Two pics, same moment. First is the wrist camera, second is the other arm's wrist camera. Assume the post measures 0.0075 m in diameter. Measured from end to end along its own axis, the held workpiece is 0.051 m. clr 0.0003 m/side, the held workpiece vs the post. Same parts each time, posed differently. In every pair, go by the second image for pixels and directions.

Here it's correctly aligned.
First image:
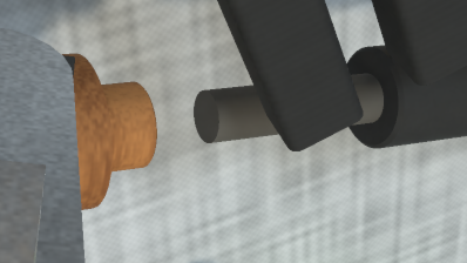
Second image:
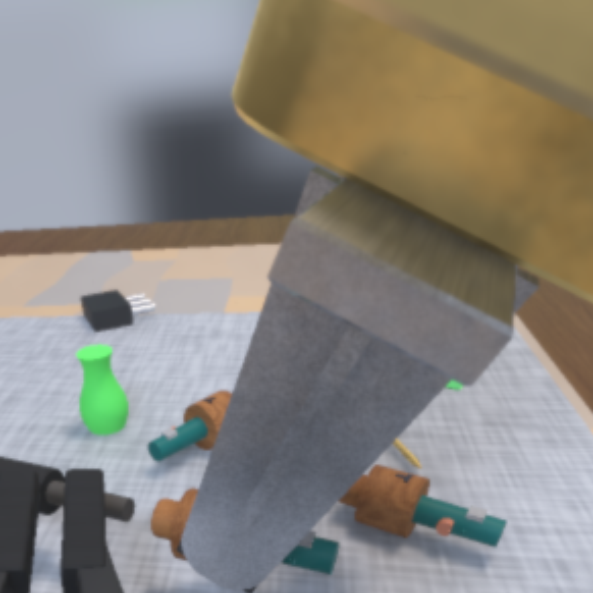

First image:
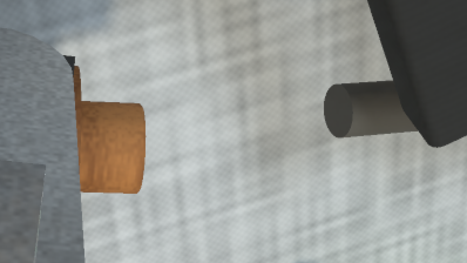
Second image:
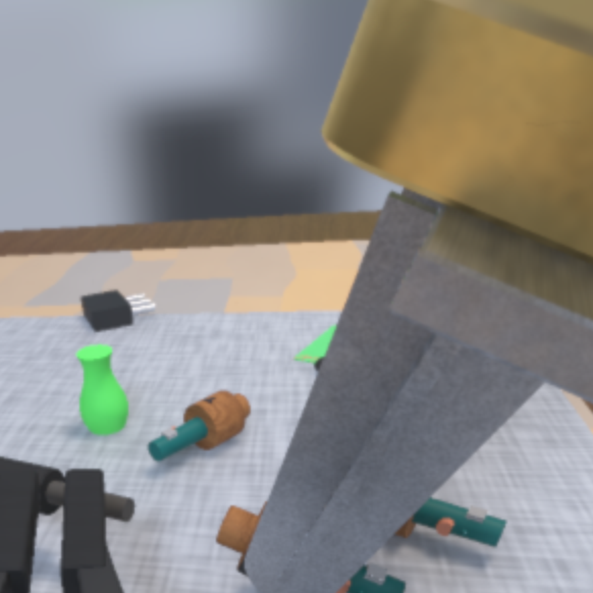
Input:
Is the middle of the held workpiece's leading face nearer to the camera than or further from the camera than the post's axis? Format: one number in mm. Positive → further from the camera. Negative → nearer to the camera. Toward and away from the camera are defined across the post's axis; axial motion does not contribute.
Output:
+2.3
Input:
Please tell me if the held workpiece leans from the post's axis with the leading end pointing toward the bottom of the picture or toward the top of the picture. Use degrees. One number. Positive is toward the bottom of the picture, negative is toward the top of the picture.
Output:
-10

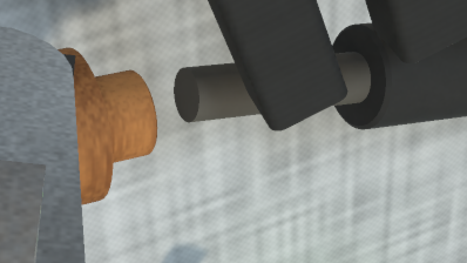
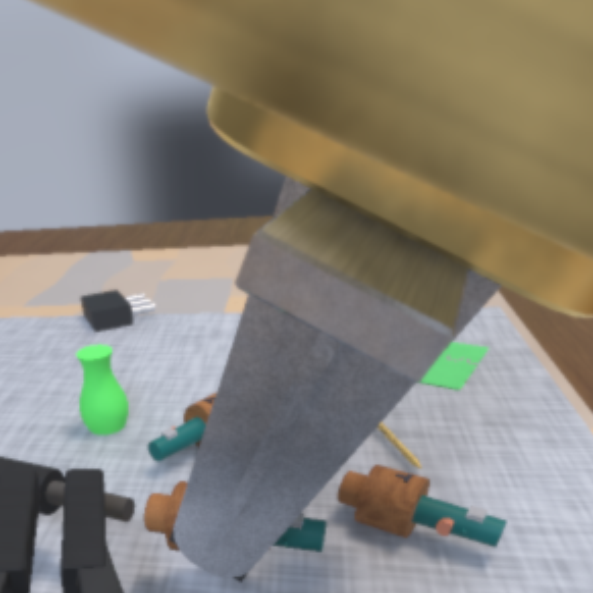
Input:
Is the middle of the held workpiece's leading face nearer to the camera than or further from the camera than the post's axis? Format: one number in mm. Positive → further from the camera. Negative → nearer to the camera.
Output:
+3.0
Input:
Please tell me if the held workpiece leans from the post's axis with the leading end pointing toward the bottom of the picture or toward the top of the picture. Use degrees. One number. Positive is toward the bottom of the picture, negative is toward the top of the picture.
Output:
+5
